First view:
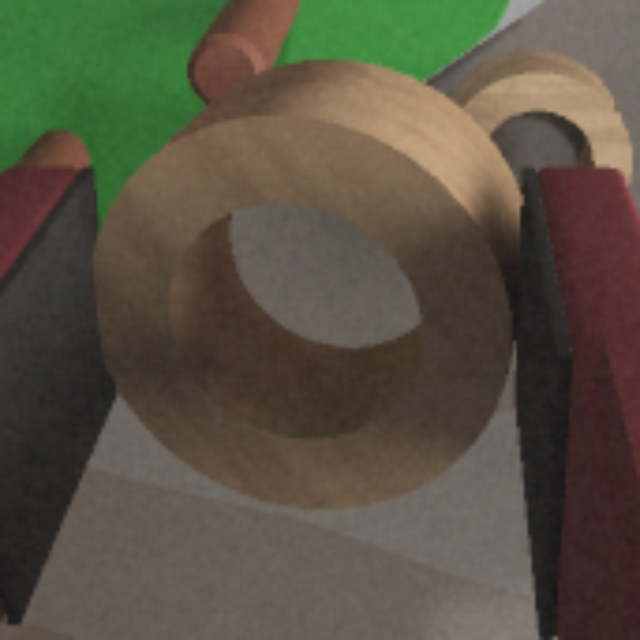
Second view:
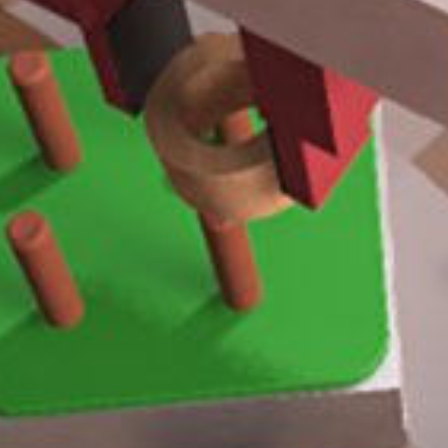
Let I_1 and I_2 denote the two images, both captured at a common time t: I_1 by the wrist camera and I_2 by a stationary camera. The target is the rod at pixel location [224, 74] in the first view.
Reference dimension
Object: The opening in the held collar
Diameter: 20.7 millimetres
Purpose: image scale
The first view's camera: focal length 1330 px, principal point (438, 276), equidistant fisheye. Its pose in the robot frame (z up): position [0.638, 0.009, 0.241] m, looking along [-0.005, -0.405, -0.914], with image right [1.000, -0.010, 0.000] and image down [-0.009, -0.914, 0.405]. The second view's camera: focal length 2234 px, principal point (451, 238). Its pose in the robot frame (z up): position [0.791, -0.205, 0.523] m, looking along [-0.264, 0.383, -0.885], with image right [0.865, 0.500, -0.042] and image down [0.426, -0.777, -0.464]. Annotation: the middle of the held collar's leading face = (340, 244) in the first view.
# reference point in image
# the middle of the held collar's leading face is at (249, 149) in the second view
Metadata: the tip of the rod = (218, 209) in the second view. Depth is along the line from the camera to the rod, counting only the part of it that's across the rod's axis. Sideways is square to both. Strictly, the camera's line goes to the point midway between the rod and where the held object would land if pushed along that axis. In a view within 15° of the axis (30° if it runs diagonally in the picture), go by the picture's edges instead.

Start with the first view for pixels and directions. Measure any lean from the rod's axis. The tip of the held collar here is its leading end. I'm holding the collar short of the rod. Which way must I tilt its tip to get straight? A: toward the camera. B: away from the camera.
B
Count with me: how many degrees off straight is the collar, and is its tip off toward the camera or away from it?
3 degrees, toward the camera.
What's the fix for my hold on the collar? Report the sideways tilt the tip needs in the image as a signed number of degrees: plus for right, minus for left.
-8°
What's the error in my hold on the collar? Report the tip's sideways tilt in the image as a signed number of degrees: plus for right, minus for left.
8°
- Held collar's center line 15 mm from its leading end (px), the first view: (298, 315)
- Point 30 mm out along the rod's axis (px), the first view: (180, 151)
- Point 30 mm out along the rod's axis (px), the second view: (199, 141)
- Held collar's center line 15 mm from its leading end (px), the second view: (230, 107)
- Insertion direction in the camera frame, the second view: [0.04, 0.46, 0.89]
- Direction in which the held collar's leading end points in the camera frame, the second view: [0.17, 0.52, 0.83]
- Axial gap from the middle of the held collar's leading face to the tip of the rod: 46.6 mm
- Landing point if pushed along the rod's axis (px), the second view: (275, 254)
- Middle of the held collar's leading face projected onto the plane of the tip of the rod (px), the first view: (366, 99)
